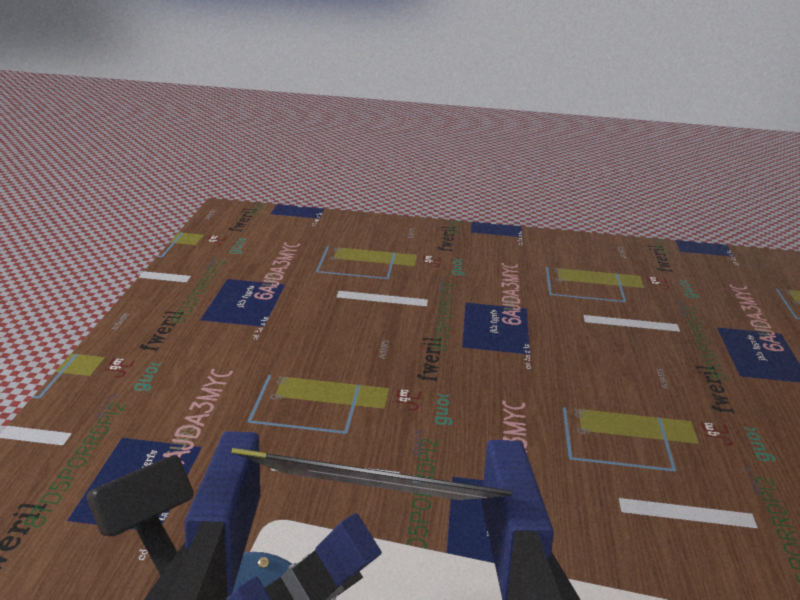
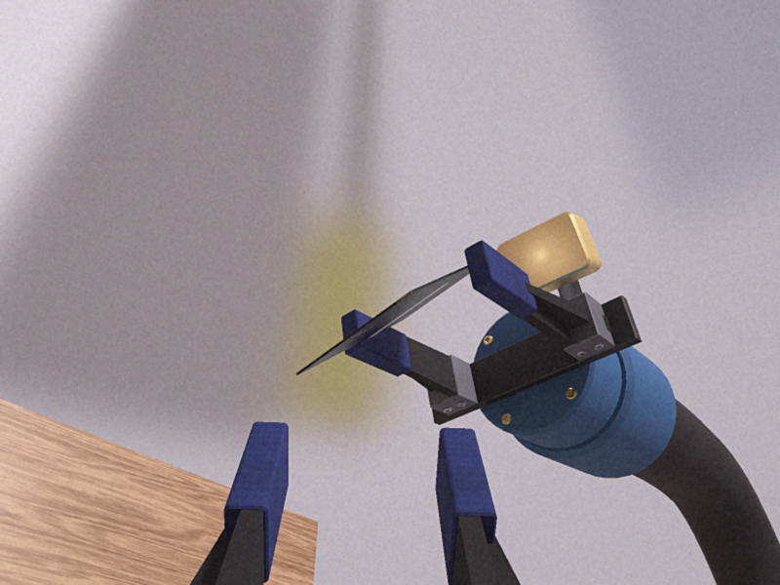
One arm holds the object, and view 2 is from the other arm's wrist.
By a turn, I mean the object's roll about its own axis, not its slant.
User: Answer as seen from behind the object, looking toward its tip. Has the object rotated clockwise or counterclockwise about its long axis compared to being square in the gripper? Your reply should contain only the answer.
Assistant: clockwise

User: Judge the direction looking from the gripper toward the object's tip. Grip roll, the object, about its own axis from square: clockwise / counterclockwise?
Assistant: clockwise

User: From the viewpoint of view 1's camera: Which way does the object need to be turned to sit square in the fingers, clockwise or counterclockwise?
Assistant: counterclockwise

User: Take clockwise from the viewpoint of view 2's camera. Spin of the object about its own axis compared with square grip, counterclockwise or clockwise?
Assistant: counterclockwise
